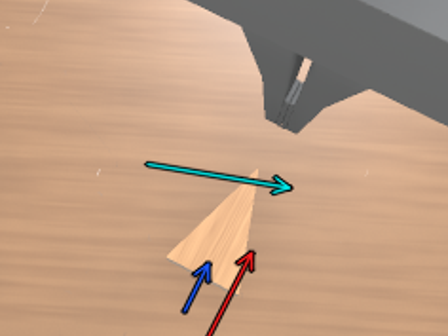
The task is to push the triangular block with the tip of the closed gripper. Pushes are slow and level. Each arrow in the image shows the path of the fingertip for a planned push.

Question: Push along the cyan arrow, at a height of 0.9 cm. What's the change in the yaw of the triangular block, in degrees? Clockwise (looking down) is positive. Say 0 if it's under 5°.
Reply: 32
